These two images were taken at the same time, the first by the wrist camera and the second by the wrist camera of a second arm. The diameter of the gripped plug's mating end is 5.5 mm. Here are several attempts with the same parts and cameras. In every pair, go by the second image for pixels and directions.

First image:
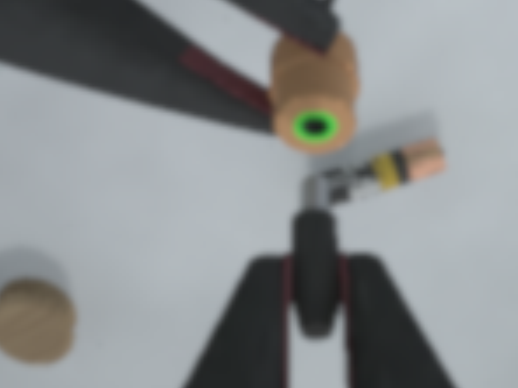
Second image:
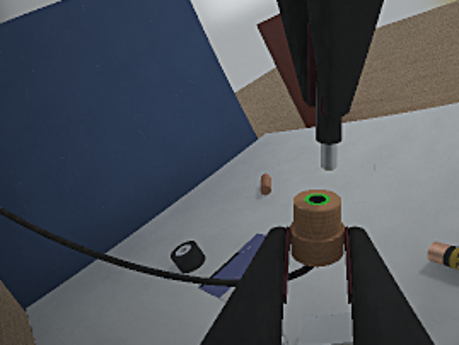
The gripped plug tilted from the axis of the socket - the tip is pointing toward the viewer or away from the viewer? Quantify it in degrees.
0°

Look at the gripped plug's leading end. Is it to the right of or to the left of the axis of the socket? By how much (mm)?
4.1 mm right

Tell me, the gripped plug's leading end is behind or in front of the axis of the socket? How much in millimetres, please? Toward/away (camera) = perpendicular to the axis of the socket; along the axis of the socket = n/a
1.2 mm behind

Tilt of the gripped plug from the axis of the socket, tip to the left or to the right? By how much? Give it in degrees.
0°

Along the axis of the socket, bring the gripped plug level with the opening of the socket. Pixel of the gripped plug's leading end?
(328, 197)

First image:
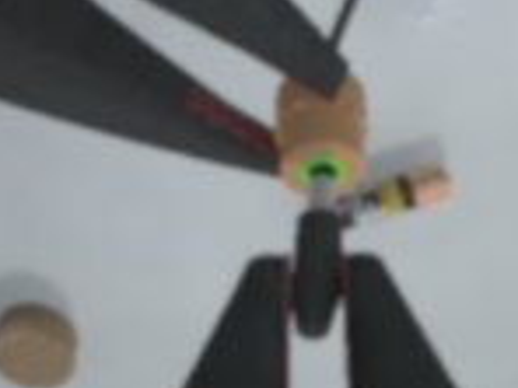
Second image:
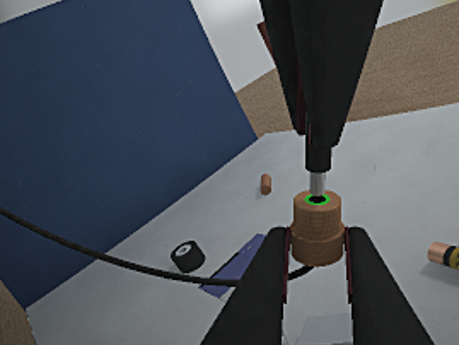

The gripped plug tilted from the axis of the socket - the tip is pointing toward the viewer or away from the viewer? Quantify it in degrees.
4° away

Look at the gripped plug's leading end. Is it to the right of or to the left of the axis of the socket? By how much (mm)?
0.0 mm

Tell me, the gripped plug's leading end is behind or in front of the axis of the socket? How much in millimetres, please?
0.2 mm in front

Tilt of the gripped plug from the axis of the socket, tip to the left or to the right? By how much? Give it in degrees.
1° left

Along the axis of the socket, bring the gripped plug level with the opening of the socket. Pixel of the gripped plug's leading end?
(317, 199)
